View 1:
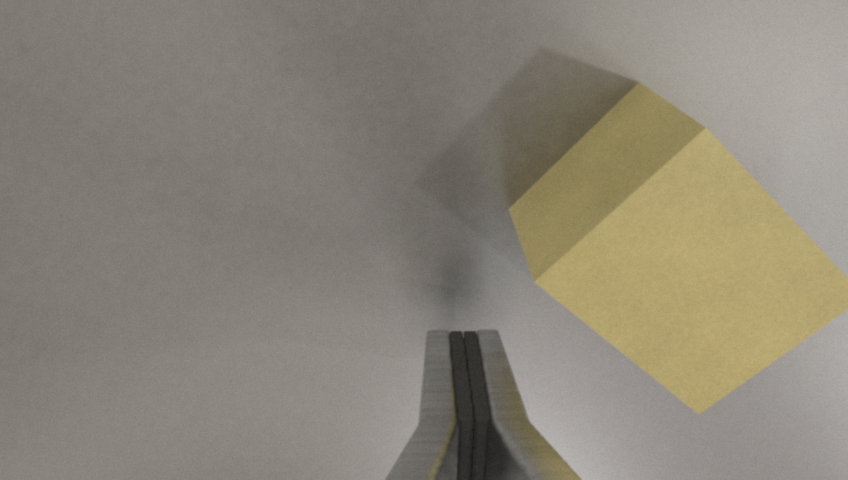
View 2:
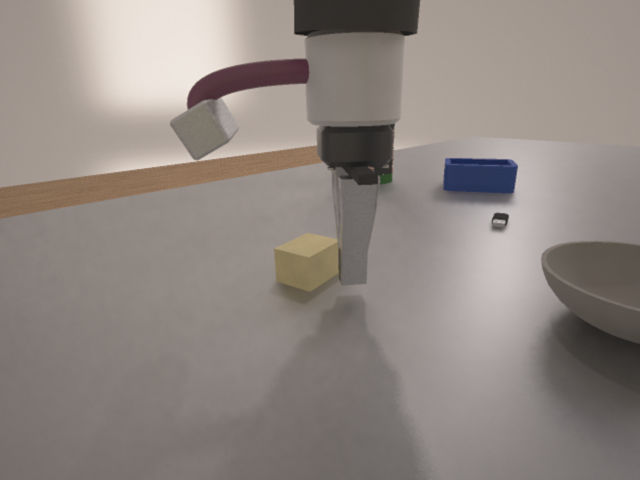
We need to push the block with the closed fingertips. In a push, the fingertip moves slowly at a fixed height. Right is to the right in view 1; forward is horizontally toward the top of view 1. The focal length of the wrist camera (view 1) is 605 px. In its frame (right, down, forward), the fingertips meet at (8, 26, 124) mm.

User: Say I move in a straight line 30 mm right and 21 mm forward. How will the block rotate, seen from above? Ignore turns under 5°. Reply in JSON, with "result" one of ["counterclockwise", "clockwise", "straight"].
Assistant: {"result": "straight"}

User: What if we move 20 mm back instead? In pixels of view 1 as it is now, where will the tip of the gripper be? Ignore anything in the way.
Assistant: (458, 438)
